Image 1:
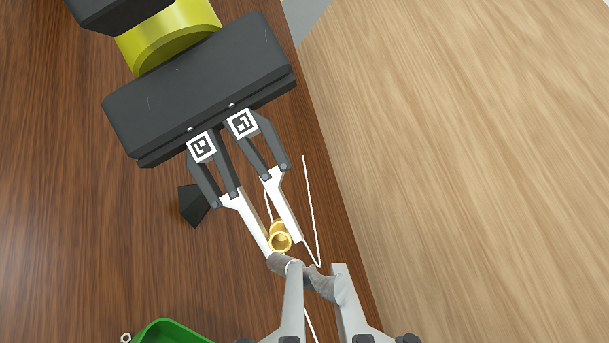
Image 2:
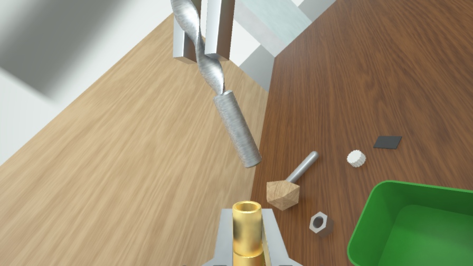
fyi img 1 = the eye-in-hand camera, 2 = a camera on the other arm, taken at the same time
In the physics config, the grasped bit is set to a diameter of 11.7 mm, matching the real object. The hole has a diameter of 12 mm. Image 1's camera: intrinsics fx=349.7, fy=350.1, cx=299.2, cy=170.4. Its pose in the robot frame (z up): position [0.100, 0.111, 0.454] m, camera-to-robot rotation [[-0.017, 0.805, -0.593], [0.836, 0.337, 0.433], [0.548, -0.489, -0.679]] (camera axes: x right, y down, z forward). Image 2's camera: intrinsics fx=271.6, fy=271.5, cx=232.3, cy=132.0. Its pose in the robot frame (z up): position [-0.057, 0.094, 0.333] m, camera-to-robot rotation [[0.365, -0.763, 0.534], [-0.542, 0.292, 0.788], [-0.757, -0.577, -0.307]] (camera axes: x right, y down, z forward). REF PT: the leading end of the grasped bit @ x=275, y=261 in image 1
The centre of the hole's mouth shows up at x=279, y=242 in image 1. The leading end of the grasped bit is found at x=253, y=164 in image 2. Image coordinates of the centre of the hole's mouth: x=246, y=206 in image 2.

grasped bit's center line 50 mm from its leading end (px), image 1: x=300, y=272
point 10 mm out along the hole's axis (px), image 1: x=279, y=247
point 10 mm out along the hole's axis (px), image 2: x=246, y=189
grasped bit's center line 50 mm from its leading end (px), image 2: x=216, y=81
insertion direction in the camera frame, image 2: [0.02, 0.99, 0.14]
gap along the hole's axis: 23.3 mm
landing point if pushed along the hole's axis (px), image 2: x=253, y=203
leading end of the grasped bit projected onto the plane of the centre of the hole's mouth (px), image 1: x=277, y=249
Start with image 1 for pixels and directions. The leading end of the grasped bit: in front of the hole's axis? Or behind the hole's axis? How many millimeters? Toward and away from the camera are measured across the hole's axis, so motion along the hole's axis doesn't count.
behind, 5.1 mm
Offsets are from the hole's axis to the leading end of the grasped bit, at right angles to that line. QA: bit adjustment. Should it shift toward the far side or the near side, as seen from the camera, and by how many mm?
Near side, 5.1 mm
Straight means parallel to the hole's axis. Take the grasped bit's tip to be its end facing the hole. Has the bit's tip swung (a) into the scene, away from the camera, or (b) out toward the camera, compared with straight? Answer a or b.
a
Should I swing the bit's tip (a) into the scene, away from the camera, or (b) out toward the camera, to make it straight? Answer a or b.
b
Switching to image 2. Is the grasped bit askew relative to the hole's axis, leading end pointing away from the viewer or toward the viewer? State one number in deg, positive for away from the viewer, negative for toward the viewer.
+4
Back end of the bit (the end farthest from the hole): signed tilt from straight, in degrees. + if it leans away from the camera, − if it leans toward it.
-4°
